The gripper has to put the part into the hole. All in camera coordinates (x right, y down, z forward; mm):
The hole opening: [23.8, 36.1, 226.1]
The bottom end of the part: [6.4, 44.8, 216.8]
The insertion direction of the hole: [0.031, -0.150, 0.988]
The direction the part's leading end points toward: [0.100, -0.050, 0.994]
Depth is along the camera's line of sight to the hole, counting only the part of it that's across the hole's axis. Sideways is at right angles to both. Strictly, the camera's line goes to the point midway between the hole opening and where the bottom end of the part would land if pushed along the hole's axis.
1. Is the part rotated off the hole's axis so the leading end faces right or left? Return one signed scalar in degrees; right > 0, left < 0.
3

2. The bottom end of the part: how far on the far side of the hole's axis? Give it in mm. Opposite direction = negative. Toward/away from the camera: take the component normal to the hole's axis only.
5

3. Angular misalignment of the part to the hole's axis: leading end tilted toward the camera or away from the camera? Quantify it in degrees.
Away, 6 degrees

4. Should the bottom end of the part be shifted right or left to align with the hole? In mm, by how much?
Right, 18 mm
